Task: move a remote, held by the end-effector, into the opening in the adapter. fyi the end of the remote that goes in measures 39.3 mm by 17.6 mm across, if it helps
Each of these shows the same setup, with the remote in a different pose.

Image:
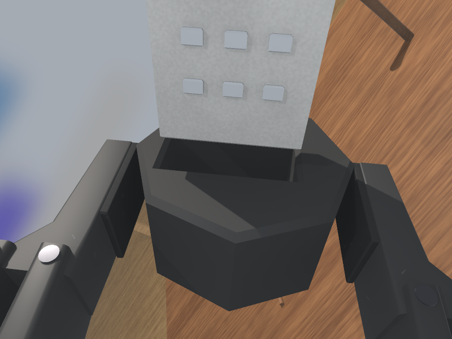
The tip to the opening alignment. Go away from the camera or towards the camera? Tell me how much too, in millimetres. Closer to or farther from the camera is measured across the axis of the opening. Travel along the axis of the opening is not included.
0.0 mm
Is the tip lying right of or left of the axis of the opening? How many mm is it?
0.0 mm
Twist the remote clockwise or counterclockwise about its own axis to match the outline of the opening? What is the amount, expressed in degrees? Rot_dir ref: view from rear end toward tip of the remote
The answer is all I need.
0.0°
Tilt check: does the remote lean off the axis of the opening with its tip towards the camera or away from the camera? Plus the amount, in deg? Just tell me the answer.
0.0°
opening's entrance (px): (230, 152)

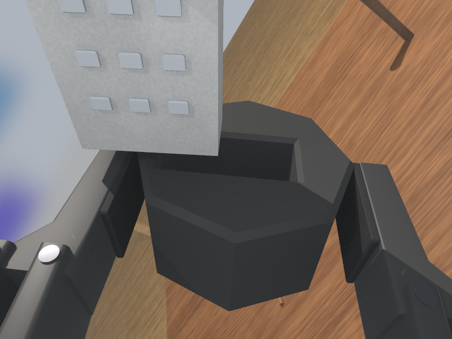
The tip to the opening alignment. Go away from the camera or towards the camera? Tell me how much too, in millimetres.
towards, 2.9 mm
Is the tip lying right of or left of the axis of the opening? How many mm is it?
left, 22.9 mm
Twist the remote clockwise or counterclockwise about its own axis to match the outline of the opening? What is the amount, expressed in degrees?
clockwise, 2.2°
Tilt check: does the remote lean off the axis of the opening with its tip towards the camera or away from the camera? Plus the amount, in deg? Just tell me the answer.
away, 5.1°
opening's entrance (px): (230, 152)

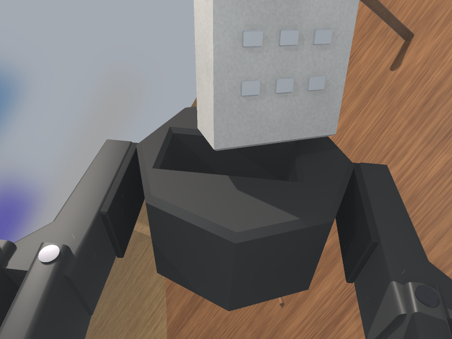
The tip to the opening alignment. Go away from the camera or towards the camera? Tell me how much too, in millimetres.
towards, 4.1 mm
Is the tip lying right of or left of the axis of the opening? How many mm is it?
right, 10.3 mm
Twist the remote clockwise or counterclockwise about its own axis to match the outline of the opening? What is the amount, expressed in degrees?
clockwise, 24.2°
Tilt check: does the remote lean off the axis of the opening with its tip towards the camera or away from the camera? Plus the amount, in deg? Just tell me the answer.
towards, 12.2°
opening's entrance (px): (230, 152)

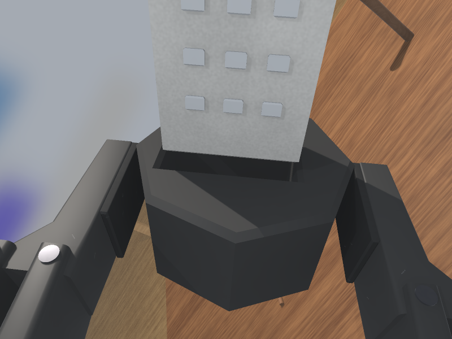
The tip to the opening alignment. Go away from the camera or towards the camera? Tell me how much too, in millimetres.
towards, 0.3 mm
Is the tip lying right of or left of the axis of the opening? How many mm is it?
right, 0.3 mm
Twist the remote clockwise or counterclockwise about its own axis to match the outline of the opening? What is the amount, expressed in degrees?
0.0°
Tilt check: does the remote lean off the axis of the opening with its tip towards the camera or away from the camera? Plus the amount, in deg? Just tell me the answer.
towards, 0.3°
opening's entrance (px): (230, 152)
